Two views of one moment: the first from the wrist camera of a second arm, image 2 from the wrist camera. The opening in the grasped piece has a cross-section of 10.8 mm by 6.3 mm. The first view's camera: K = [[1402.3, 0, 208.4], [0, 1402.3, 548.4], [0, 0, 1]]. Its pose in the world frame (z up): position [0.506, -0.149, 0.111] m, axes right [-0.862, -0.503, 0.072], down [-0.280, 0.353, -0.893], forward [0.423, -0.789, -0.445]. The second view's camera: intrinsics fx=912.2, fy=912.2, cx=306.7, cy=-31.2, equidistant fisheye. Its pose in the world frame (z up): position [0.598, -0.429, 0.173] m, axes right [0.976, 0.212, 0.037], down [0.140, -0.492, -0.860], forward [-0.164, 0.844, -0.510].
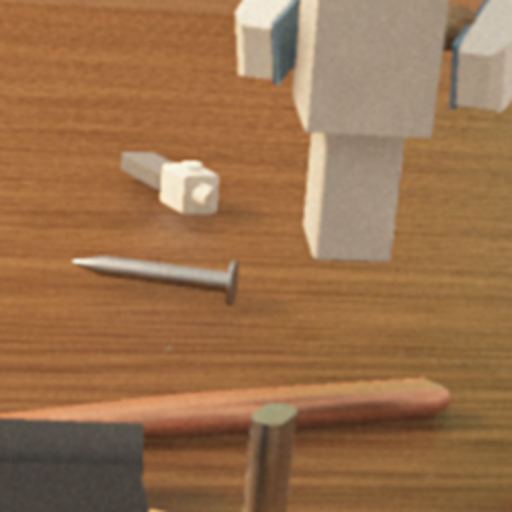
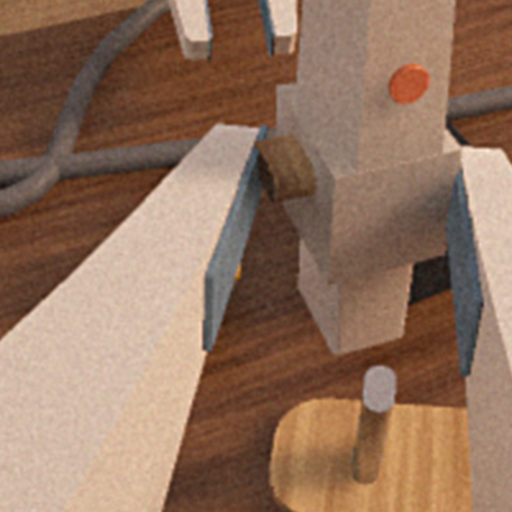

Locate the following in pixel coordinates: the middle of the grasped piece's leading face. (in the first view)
(345, 243)

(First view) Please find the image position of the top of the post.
(274, 413)

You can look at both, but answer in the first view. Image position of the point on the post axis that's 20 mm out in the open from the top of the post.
(286, 290)

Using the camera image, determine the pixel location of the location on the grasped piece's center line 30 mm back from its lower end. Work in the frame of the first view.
(367, 34)

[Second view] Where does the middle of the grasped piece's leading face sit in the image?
(349, 311)

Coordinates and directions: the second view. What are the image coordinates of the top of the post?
(379, 388)

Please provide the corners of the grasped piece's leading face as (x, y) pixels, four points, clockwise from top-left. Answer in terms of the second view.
(296, 286), (362, 270), (404, 337), (334, 357)

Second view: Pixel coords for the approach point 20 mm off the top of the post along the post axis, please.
(391, 322)

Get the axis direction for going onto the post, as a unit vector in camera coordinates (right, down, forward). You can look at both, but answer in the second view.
[-0.04, 0.86, 0.51]

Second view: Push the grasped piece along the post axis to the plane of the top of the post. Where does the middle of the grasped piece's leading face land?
(338, 404)

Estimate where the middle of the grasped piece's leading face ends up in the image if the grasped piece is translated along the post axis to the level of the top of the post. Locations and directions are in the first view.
(325, 414)

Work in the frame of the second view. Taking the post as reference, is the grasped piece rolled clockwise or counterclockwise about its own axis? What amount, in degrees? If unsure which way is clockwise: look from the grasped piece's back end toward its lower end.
Counterclockwise, 26°

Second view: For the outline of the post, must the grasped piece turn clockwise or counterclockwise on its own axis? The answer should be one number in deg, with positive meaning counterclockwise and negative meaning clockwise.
-26

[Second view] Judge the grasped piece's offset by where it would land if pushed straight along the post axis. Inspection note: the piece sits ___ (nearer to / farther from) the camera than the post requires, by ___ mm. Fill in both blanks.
Nearer to, 4.7 mm

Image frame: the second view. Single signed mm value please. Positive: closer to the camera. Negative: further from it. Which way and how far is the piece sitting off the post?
4.7

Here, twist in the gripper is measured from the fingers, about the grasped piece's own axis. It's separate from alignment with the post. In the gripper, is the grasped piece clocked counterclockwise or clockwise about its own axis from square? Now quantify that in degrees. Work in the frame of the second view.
Counterclockwise, 27°

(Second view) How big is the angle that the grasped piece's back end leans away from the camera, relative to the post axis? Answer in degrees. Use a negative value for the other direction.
5

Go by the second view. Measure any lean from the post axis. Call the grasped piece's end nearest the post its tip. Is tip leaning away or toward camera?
toward

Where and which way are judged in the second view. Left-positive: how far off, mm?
6.8 mm

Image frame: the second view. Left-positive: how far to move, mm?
-6.8 mm

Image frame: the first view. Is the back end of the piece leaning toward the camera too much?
Yes

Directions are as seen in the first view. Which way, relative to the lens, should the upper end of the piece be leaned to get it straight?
Away from the lens

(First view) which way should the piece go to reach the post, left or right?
left

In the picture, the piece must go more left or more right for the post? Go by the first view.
More left
